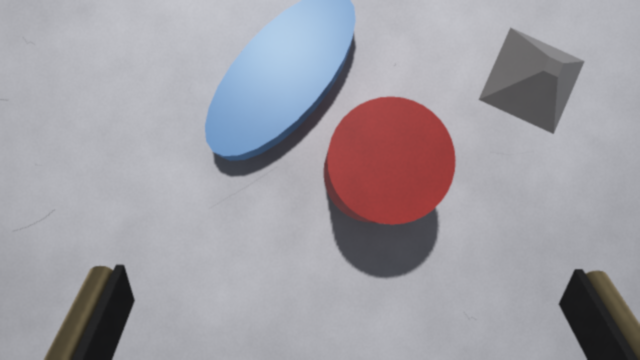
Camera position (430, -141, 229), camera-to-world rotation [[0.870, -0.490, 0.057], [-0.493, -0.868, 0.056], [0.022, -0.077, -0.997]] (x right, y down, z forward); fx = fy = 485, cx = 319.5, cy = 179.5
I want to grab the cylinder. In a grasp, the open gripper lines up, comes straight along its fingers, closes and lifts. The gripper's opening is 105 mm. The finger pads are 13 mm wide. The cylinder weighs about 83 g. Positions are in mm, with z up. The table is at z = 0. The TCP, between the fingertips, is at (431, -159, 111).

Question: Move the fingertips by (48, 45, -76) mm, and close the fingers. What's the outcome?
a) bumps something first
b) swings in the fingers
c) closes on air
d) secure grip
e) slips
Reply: d

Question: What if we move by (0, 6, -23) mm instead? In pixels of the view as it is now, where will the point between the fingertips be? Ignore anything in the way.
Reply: (332, 254)

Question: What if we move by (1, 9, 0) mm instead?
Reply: (334, 250)

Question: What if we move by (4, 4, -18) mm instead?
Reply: (350, 255)

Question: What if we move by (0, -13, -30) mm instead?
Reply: (363, 309)

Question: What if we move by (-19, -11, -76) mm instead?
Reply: (304, 305)

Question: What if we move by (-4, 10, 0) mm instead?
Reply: (314, 257)

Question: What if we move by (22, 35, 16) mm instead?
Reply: (362, 98)
